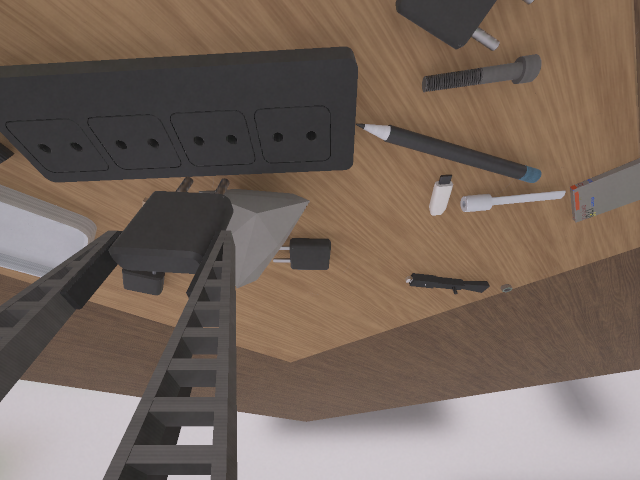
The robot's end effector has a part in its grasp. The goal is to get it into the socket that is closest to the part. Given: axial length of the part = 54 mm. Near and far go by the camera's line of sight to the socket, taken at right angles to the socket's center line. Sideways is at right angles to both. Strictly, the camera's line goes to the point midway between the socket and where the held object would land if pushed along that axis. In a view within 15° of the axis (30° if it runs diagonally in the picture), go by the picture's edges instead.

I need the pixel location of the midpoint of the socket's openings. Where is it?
(215, 140)
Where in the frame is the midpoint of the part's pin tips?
(207, 180)
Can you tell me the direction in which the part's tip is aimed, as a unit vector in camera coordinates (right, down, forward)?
[0.07, -0.74, 0.67]
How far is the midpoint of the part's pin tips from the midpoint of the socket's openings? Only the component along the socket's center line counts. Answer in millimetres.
29.7 mm
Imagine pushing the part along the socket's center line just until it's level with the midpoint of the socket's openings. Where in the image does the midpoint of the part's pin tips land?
(221, 149)
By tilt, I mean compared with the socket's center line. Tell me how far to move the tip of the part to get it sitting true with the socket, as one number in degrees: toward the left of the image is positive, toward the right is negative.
4.1°
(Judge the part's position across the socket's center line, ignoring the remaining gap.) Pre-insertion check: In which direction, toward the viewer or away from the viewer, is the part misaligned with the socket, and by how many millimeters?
Away from the viewer, 3.6 mm
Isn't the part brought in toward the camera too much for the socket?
No
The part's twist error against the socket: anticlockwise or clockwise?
The twist error is clockwise.
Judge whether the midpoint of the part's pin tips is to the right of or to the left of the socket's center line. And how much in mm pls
right, 4.8 mm
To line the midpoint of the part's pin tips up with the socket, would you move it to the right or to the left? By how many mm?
left, 4.8 mm
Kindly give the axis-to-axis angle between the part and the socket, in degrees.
4.5°
